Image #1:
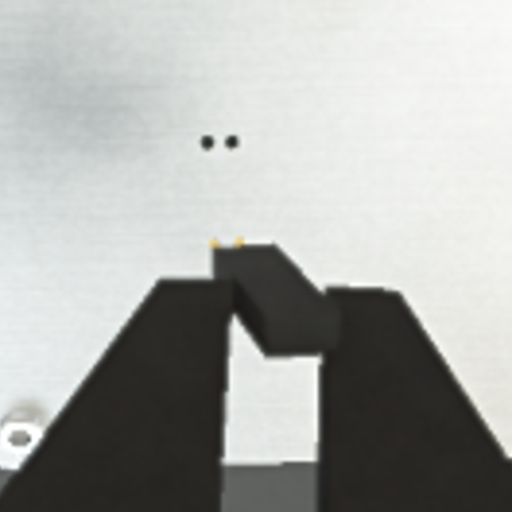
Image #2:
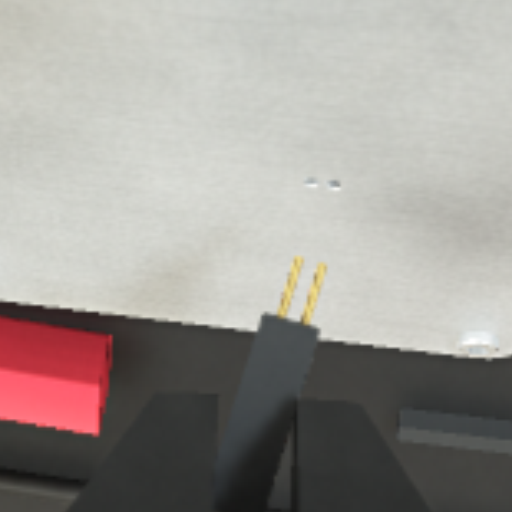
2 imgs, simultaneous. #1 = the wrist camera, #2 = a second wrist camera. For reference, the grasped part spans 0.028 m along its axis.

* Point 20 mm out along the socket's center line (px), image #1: (230, 239)
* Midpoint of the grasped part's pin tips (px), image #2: (311, 261)
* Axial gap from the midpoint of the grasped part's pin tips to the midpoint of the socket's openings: 12.5 mm
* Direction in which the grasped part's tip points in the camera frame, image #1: [-0.19, -0.24, 0.95]
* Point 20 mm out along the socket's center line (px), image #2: (301, 344)
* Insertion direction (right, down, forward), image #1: [-0.03, -0.48, 0.88]
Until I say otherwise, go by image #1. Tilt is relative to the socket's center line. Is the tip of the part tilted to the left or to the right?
The tip is tilted to the left.
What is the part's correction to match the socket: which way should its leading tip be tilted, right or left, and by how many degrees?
Right, 11 degrees
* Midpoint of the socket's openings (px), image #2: (322, 183)
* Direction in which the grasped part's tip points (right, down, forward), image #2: [0.31, -0.94, 0.17]
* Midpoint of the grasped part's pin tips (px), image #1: (226, 242)
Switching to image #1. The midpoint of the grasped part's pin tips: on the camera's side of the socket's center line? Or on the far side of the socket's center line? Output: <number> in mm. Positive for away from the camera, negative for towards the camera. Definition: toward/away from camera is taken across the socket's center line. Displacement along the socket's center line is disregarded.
4.6
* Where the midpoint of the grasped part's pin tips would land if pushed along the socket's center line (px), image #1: (219, 182)
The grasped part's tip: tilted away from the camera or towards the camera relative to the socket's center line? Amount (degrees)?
13 deg away
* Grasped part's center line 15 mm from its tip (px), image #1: (264, 288)
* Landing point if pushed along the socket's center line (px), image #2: (324, 160)
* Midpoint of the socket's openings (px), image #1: (219, 142)
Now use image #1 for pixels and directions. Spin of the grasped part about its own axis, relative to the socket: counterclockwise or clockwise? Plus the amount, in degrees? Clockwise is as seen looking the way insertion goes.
Can't tell exactly from this view: probably between 10 deg clockwise and 19 deg counterclockwise. A closer look or another angle would help.
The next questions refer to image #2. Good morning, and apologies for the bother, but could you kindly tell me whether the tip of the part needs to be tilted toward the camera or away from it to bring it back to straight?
Away
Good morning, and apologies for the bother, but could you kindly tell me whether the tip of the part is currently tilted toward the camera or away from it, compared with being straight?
Toward
